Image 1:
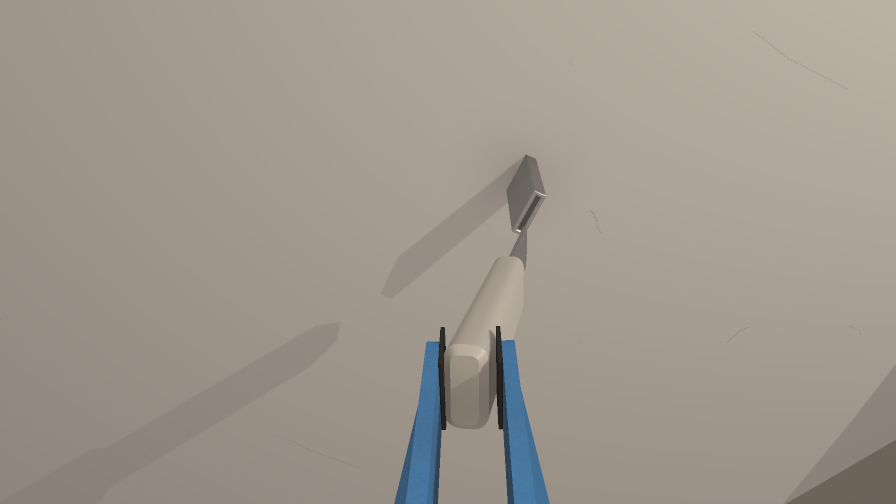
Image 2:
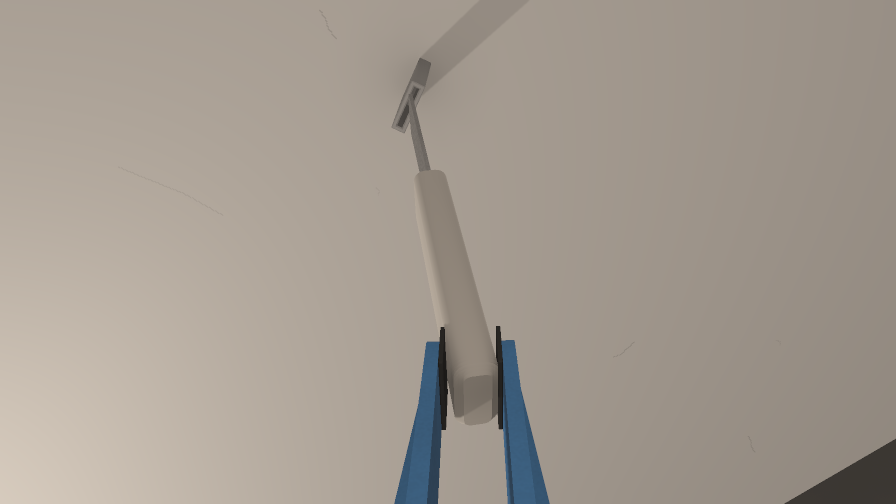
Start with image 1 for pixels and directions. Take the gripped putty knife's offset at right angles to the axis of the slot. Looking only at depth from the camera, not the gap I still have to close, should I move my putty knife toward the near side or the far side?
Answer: Toward the near side.
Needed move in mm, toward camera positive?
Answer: 5 mm
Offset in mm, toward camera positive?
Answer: -5 mm
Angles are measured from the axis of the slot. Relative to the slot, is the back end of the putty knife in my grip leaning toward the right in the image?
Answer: No
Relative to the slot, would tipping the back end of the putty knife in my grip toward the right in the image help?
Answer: Yes
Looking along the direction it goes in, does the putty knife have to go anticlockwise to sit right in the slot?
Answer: No
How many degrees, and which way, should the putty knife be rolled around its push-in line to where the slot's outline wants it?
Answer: 27° clockwise.
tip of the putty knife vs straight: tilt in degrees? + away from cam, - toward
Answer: +14°
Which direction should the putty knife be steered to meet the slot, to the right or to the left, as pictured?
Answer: It should be steered to the right.
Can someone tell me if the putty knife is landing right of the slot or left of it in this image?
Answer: It's landing left of it.
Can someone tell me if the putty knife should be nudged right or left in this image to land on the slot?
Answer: It should be nudged right.
